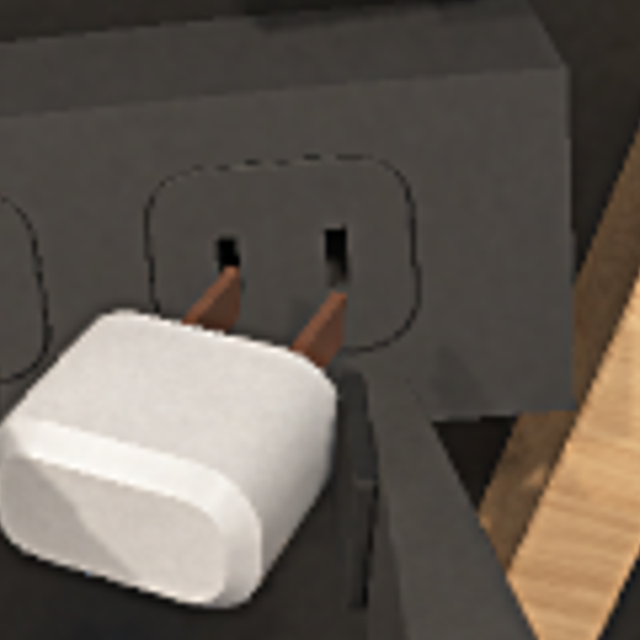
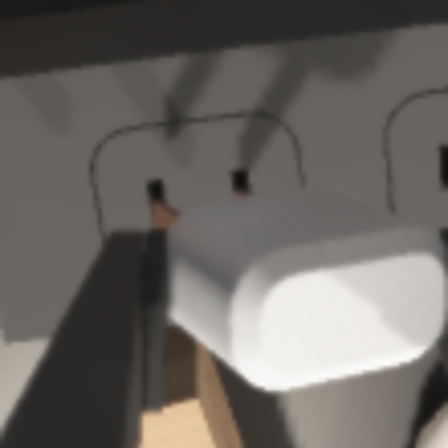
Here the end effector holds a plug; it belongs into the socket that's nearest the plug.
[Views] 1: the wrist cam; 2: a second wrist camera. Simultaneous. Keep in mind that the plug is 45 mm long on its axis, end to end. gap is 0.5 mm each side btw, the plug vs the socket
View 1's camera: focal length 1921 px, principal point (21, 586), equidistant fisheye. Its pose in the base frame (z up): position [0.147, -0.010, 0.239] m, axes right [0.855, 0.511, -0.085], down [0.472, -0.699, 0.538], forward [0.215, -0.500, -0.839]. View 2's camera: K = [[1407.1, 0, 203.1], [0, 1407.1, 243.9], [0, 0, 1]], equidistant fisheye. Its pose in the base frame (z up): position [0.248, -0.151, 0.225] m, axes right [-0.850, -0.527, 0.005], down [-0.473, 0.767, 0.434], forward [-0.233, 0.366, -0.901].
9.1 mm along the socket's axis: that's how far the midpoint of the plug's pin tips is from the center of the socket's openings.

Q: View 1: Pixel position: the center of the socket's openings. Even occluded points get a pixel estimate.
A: (283, 262)
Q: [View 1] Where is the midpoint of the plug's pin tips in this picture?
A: (287, 302)
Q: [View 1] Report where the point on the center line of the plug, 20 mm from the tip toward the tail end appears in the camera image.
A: (215, 393)
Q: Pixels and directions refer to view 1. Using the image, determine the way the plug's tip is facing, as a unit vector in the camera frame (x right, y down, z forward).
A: [0.48, -0.59, 0.65]
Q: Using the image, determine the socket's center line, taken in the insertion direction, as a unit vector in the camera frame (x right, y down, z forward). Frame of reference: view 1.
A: [0.09, -0.54, 0.84]
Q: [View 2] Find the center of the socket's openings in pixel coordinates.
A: (199, 197)
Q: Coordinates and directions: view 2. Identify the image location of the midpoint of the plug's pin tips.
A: (198, 215)
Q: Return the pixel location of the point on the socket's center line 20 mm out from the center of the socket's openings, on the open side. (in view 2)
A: (200, 256)
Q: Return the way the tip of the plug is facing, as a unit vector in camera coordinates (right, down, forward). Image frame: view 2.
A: [-0.41, -0.27, 0.87]
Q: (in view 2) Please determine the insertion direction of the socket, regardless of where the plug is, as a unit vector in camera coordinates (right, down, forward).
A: [-0.01, -0.43, 0.90]
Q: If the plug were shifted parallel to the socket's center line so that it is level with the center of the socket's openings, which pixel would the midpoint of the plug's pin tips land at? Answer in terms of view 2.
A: (198, 190)
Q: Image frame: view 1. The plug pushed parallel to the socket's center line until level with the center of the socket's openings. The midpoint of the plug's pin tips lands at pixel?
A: (284, 270)
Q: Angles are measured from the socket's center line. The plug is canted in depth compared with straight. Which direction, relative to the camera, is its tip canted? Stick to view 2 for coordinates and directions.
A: Away from the camera
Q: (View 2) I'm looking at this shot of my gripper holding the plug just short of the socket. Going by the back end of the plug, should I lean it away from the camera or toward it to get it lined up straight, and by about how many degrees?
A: Away from the camera, 8.3°
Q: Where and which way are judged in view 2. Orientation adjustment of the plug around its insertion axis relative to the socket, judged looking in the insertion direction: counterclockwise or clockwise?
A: counterclockwise
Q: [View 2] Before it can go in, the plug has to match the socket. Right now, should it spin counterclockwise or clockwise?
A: counterclockwise
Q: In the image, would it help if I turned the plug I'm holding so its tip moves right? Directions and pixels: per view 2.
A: Yes
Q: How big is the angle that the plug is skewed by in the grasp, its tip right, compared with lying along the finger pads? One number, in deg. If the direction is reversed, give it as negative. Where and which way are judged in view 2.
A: -24.3
